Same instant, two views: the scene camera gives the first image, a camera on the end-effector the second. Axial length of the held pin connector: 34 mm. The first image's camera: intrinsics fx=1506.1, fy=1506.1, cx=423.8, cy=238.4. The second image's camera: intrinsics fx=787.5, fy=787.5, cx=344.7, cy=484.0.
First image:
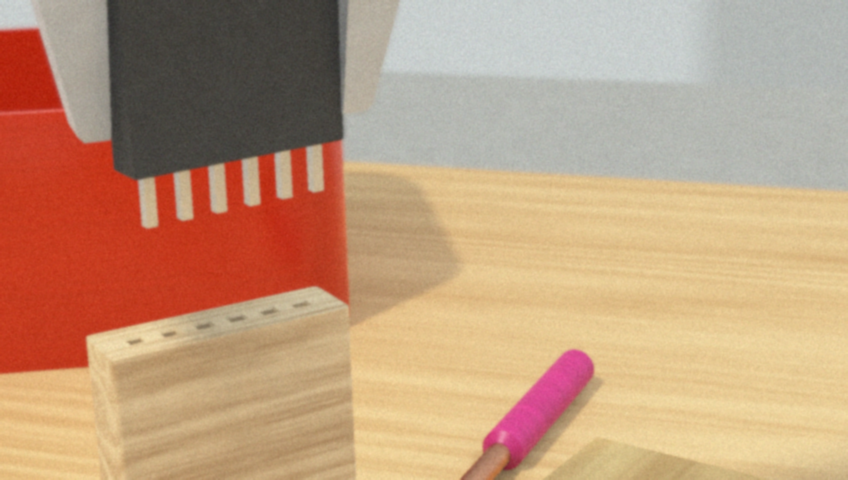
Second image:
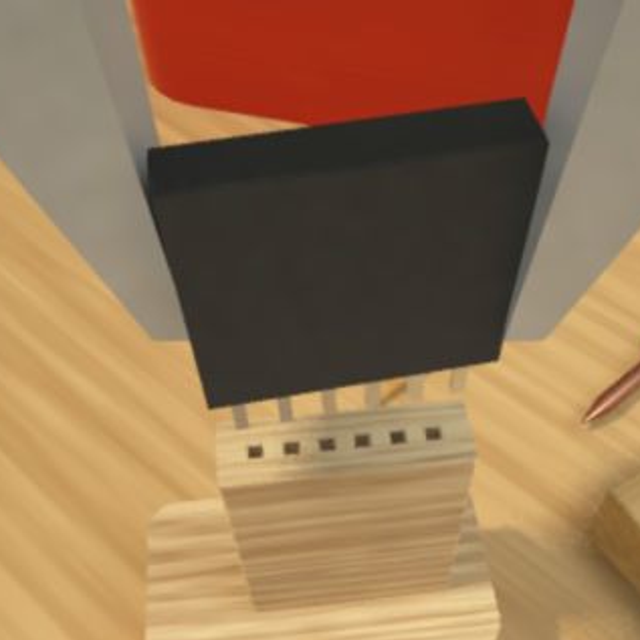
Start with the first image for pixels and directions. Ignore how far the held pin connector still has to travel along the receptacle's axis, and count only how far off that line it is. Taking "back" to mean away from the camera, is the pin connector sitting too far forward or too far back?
too far forward
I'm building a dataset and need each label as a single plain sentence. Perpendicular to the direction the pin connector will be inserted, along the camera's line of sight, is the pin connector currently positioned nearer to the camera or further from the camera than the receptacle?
It is positioned nearer to the camera.
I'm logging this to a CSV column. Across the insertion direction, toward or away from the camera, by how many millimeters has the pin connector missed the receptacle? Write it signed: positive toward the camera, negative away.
8
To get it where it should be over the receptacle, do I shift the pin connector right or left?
left
